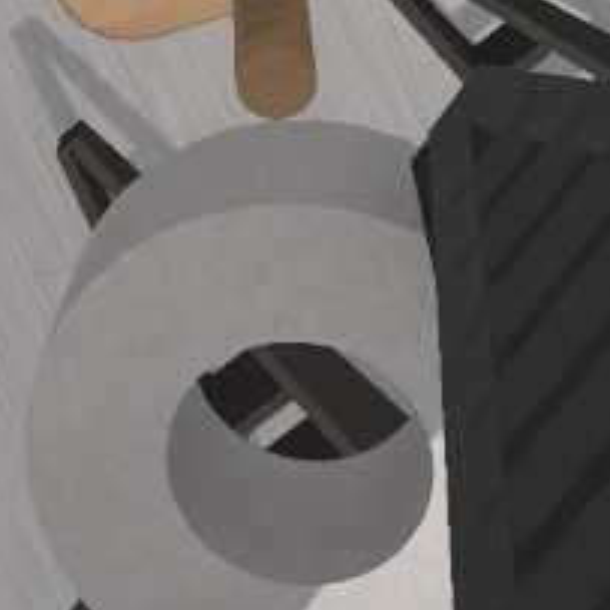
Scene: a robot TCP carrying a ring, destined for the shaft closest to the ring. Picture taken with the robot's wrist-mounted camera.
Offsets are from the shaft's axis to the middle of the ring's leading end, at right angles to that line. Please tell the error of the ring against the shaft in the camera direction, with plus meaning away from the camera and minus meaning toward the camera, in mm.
+0.7 mm
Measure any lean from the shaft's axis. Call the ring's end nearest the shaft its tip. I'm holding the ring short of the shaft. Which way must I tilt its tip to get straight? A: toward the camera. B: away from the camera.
A
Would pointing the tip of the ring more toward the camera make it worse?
No
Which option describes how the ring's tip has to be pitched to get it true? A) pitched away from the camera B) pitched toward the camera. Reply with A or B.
B
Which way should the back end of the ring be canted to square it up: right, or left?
It should be canted right.
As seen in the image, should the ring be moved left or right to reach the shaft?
Left
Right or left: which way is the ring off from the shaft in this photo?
It's off to the right.
